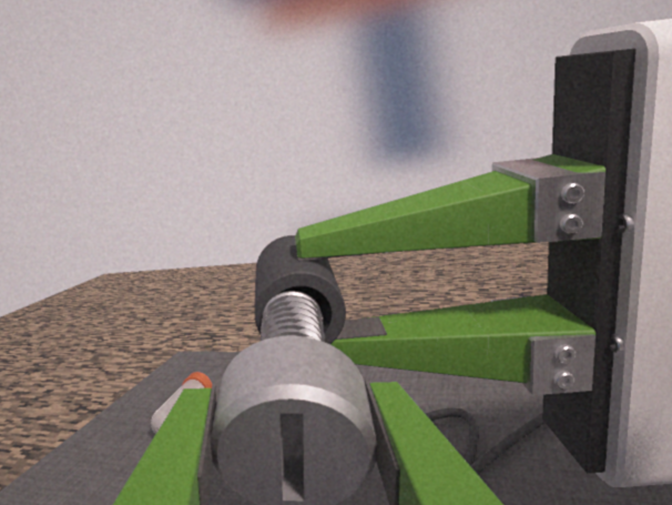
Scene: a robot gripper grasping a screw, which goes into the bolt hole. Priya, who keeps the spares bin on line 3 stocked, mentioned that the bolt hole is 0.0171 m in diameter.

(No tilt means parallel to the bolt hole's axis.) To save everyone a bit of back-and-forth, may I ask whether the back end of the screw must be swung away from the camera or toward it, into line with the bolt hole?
Toward
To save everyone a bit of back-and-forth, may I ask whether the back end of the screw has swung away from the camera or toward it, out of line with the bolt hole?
Away
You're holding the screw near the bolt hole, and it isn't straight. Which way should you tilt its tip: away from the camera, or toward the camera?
away
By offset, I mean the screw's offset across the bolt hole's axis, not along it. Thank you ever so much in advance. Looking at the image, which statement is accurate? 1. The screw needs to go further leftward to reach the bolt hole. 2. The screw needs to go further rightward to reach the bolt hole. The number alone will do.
2
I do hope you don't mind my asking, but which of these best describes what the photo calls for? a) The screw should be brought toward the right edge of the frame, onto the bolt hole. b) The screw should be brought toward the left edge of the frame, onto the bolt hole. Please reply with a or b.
a
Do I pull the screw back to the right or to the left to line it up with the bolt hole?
right
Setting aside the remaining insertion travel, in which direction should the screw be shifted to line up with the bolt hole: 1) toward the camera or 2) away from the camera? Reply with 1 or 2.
2
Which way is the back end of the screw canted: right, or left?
It's canted left.
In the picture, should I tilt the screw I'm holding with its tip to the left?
Yes
